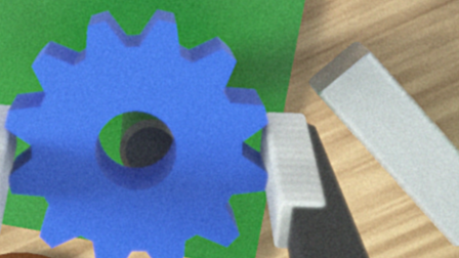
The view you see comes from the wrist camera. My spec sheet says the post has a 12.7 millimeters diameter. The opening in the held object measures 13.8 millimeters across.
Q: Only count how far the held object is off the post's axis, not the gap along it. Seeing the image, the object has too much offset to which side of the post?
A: The left
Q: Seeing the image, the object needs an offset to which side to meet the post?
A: The right
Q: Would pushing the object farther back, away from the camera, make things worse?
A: No
